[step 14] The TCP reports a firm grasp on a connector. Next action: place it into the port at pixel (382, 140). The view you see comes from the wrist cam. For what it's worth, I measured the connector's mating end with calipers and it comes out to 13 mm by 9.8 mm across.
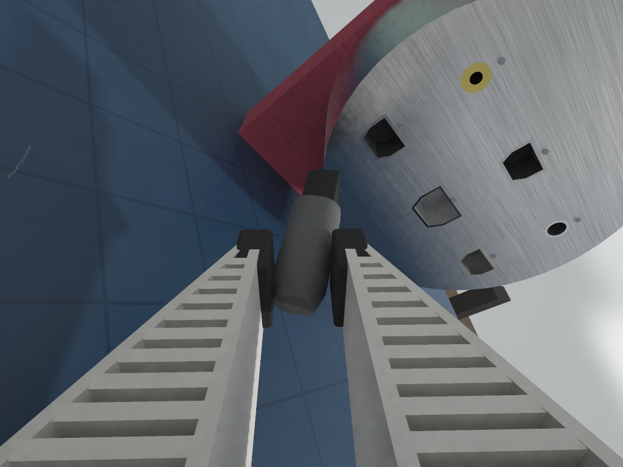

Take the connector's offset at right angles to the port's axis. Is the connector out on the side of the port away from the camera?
Yes
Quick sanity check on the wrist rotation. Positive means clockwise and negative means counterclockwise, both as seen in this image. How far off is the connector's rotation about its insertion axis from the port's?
40°
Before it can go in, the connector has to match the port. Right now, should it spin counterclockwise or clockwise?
counterclockwise
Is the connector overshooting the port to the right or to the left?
left
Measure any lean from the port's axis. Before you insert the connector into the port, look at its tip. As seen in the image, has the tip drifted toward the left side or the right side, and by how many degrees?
The right side, 10 degrees
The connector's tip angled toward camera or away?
toward
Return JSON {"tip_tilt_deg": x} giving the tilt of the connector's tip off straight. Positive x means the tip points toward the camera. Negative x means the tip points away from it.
{"tip_tilt_deg": 13}
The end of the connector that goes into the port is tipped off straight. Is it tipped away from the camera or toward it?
toward
